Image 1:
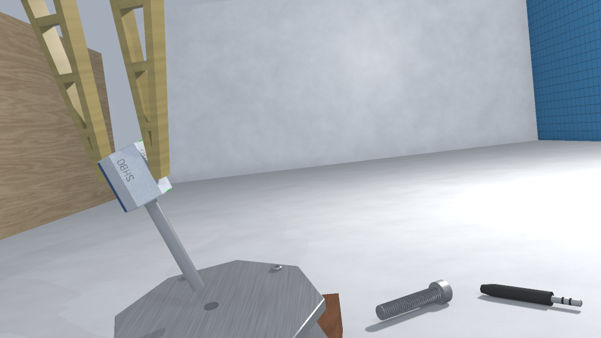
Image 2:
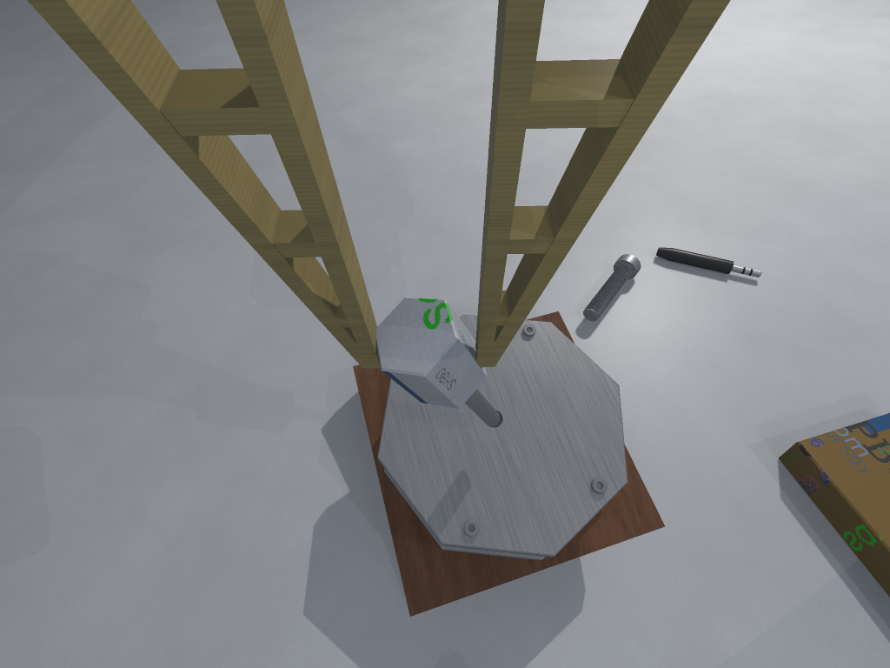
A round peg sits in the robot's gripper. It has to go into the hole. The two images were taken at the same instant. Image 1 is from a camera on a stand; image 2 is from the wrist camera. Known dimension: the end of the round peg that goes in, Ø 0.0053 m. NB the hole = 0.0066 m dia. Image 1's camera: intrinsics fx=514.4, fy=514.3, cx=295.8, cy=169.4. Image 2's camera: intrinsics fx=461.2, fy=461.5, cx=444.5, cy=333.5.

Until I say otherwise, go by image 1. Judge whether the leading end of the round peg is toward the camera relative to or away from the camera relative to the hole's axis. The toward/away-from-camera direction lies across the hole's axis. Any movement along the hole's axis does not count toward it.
toward
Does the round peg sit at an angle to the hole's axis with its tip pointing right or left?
right
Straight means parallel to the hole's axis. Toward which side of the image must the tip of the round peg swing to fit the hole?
Left
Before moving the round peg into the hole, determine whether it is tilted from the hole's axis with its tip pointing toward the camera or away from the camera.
toward
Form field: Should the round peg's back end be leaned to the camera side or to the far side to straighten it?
The back end should be leaned 11° to the camera side.
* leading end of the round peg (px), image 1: (198, 288)
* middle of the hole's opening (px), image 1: (210, 306)
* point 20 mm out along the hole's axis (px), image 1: (202, 262)
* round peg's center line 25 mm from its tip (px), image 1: (169, 235)
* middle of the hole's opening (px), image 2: (493, 418)
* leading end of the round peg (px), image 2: (491, 418)
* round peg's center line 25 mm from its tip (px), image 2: (468, 393)
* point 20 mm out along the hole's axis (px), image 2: (499, 397)
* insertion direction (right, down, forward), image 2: [0.00, 0.48, 0.88]
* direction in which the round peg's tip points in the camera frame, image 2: [0.35, 0.43, 0.83]
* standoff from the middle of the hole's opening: 1.01 cm
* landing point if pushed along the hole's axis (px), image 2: (489, 427)
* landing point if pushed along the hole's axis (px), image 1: (203, 310)
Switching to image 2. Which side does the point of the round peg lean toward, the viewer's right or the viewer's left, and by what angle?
The viewer's right, 19°
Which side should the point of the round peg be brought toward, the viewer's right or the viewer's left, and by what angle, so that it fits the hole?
The viewer's left, 19°
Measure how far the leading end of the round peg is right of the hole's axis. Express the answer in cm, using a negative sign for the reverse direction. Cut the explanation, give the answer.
-0.05
